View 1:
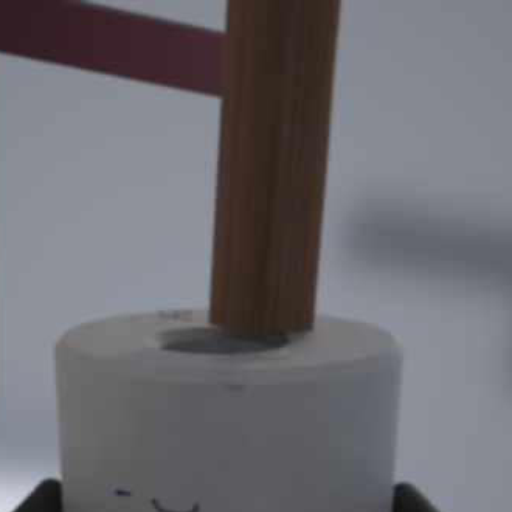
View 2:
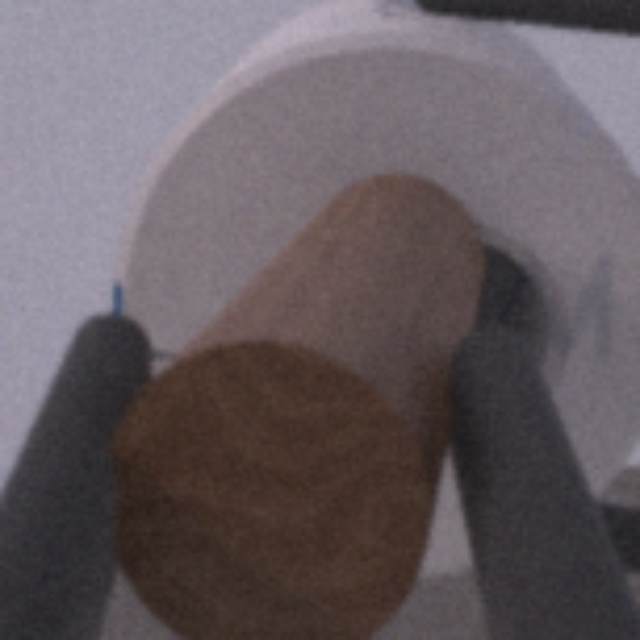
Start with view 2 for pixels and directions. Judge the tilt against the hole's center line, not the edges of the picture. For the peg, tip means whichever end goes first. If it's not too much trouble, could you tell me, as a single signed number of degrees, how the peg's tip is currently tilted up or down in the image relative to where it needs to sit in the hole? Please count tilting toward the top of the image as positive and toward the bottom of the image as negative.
-3°
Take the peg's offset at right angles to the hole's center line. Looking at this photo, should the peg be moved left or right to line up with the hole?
It should be moved right.
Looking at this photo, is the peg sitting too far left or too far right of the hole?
It's sitting too far left.
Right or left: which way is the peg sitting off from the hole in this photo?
left
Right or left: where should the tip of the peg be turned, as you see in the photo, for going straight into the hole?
left
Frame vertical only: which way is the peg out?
Toward the top
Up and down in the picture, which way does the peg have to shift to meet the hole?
Down
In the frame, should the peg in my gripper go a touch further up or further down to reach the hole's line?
down
